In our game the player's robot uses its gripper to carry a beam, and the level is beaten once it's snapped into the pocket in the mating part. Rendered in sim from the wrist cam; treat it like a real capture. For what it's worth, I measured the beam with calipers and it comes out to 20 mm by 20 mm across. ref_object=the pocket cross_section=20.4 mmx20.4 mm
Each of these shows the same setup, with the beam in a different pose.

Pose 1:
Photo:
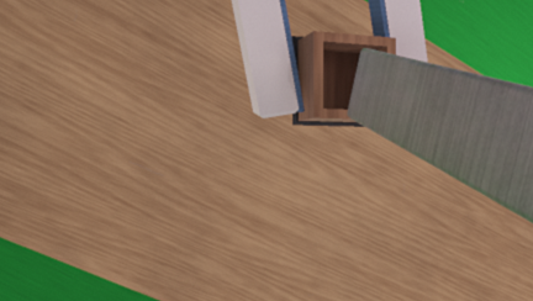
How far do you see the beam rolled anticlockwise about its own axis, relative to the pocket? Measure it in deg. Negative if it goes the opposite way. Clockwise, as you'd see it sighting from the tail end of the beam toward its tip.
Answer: -10
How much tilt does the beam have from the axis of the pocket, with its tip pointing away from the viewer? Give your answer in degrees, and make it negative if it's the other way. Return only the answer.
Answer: 5
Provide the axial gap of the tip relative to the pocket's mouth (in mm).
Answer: 25 mm

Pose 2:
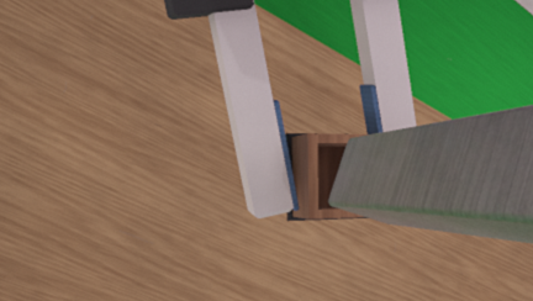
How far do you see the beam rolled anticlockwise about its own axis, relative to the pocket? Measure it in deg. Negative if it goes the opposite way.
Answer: -19
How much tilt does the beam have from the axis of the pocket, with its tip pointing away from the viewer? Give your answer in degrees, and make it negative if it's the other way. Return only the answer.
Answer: 0
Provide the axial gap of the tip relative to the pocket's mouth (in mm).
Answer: 25 mm

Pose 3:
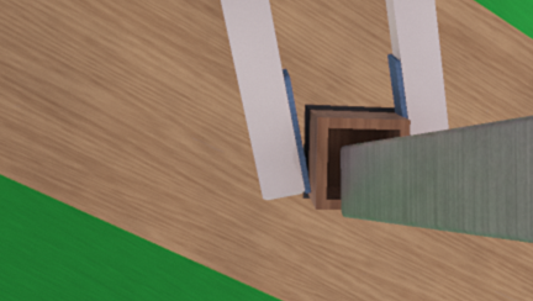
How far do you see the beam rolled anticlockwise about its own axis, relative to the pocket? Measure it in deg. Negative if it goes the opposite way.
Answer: 0
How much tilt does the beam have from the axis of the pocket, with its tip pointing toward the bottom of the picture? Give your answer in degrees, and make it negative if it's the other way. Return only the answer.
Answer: 10
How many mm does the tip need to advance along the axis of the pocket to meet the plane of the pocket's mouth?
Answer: Unclear when looking along the axis: about 1 to 23 mm. A side view would settle it.
